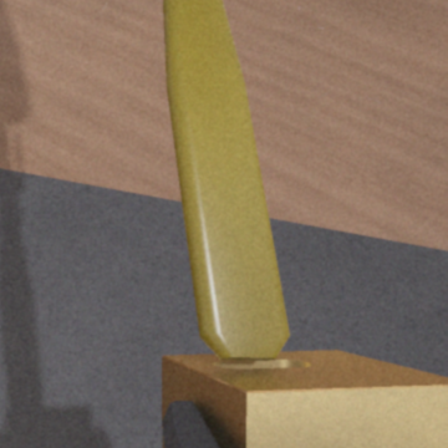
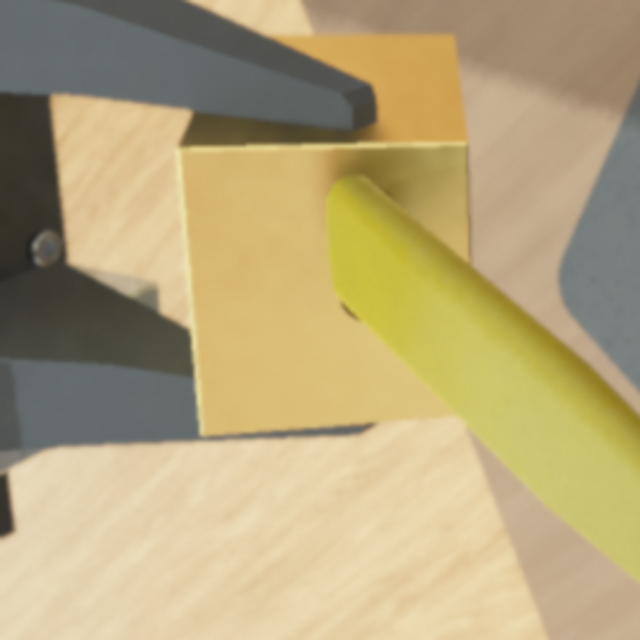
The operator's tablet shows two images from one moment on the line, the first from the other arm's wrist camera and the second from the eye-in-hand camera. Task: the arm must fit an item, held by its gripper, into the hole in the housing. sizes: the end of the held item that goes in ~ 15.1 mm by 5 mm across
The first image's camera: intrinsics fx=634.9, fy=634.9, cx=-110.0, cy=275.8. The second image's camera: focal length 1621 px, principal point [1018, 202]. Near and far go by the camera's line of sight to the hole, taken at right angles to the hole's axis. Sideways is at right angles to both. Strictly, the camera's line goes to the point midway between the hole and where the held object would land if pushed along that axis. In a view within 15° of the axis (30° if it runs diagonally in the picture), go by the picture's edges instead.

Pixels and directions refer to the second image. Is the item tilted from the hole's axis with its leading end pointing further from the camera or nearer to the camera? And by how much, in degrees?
1 degree nearer
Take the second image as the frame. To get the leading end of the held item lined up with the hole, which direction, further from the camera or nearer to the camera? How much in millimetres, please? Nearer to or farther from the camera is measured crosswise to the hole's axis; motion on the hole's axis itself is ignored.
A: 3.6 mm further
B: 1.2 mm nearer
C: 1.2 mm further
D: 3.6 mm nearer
A
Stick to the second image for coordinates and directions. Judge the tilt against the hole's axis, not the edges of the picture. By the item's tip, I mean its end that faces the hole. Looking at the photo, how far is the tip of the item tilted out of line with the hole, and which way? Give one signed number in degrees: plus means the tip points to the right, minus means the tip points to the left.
-21°
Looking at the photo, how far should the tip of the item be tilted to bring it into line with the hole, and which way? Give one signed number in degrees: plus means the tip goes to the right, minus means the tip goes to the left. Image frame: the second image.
21°
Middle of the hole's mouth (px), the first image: [261, 364]
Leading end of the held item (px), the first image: [247, 359]
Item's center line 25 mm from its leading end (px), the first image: [226, 225]
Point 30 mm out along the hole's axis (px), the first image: [261, 194]
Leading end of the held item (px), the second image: [340, 227]
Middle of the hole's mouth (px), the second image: [368, 254]
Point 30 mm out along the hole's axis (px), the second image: [363, 359]
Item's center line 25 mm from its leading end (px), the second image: [430, 309]
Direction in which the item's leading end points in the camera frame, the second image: [-0.65, -0.32, 0.69]
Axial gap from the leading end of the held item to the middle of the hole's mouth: 1.6 mm
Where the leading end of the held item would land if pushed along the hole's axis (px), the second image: [340, 222]
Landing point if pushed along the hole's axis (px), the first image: [247, 368]
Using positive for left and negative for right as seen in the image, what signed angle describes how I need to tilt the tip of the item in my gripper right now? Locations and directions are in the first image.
8°
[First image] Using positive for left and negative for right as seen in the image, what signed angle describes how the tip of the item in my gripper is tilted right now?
-8°
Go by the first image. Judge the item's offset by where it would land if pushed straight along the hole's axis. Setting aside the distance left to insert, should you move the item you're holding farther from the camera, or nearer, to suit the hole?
Farther
